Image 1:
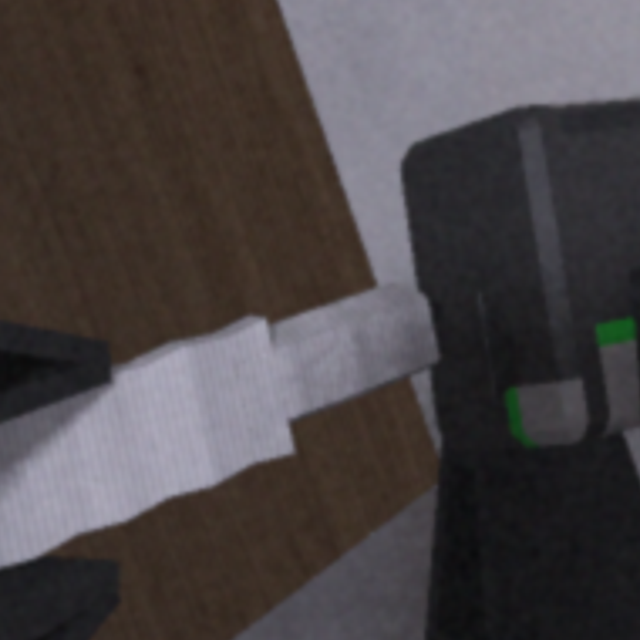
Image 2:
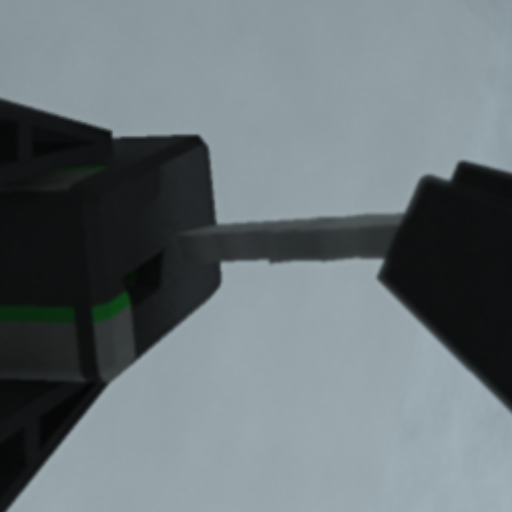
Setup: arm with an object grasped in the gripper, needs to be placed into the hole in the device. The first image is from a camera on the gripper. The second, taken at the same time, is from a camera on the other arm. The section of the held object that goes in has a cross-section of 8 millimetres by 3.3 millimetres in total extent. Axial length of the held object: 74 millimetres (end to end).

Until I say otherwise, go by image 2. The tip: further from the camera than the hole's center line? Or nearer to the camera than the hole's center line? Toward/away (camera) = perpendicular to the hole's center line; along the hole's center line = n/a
Further
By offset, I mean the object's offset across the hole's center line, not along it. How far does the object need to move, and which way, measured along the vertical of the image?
3.8 mm toward the bottom
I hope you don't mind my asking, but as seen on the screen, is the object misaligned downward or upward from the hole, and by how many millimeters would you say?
Upward, 3.8 mm
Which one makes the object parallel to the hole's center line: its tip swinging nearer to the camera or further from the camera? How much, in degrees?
10° nearer
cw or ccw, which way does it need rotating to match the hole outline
ccw
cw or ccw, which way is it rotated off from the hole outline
cw
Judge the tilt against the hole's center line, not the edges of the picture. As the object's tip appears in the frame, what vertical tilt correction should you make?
Tip tilted up
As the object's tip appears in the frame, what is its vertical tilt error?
Tip tilted down
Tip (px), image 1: (424, 326)
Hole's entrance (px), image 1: (499, 344)
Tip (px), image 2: (194, 244)
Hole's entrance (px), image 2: (146, 279)
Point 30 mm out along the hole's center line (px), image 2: (398, 280)
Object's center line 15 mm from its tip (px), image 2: (305, 238)
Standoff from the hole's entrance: 5.1 mm
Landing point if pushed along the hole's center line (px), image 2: (155, 244)
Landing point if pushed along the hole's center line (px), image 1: (474, 317)
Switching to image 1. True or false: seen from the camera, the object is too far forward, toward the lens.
False
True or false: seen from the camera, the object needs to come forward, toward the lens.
True
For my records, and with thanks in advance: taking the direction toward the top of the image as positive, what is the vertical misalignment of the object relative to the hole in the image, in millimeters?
+2.6 mm
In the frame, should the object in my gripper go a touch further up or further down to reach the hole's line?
down
